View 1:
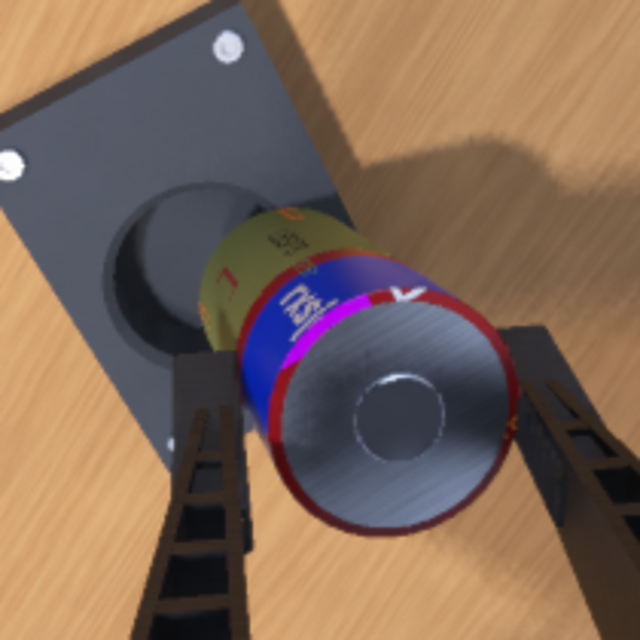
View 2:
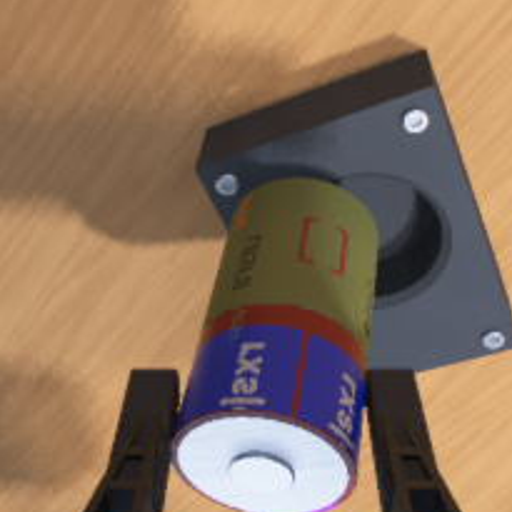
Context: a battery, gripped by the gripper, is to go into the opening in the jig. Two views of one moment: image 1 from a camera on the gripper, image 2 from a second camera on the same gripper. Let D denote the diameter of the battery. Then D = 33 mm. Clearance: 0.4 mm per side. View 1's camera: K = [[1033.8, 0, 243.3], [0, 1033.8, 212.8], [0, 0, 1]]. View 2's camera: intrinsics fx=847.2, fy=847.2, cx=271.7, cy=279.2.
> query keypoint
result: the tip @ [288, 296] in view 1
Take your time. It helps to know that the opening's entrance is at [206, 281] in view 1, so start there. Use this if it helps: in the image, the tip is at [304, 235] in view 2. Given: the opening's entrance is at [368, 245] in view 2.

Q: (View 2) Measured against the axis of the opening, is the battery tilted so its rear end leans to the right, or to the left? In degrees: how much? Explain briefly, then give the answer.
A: Tip at [304, 235]
50 mm back along its center line: [271, 417]
If it were straight, that would be at [292, 394]
The difference has a component of 22.5 px to the left
At about 5.58 px/mm, that's 22.5 / 5.58 = 4.0 mm
Its rear end leans asin(4.0 / 50) = 5° that way, so its tip points to the right
Answer: left, 5°

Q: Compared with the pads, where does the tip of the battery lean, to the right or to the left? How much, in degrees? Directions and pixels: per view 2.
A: right, 8°

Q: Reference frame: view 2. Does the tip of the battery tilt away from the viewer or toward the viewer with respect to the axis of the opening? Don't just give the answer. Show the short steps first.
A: If it were straight, the battery would be seen about 34° from end-on
It's seen about 42° from end-on
Its rear end leans 42 - 34 = 8° away from the viewer, so its tip points toward the viewer
Answer: toward

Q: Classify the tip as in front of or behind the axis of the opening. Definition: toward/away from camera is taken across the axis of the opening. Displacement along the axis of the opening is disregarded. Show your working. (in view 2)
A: View 2: tip at [304, 235], opening at [368, 245]
View 1: tip at [288, 296], opening at [206, 281]
Let g be the gap along the axis, d the offset away from view 2's camera, and s the offset to the right in view 2
s ≈ -14.4 mm
In view 2 it looks -2.8 mm out along the axis: 0.57 g + 0.82 d + 0.05 s = -2.8
In view 1 it looks 6.0 mm out along the axis: 0.38 g - 0.92 d - 0.08 s = 6.0
Solving: g = 2.5 mm, d = -4.3 mm
Answer: in front

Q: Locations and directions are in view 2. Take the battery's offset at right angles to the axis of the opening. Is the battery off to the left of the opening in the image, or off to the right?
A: It's off to the left.

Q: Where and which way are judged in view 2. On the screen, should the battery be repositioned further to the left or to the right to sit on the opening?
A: It should be repositioned further to the right.
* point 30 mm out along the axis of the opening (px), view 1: [222, 353]
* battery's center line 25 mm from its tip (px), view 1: [323, 335]
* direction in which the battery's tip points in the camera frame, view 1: [-0.18, -0.17, 0.97]
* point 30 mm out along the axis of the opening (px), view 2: [371, 331]
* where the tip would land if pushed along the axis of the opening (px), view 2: [304, 229]
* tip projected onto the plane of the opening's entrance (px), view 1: [286, 291]

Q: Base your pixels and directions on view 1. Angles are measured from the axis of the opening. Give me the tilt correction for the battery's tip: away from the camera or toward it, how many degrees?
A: Toward the camera, 7°

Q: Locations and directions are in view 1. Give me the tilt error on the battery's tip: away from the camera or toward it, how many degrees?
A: Away from the camera, 7°

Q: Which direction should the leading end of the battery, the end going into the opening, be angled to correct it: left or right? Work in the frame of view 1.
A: right

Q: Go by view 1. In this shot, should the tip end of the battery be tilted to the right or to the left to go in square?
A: It should be tilted to the right.
